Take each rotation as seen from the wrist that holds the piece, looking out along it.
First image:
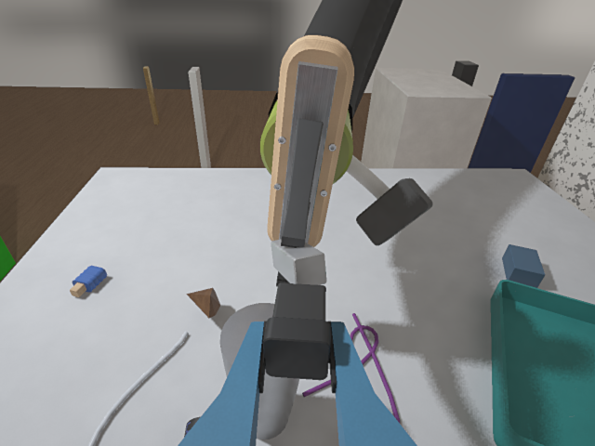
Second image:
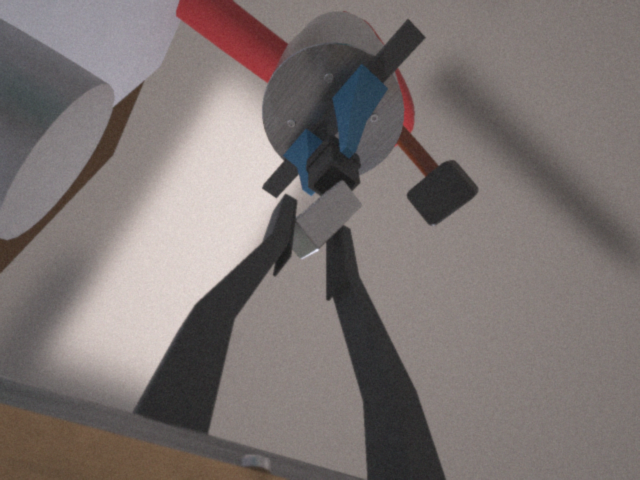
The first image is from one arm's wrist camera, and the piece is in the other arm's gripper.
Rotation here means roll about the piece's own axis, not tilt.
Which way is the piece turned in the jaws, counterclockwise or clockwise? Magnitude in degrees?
Clockwise, 3°
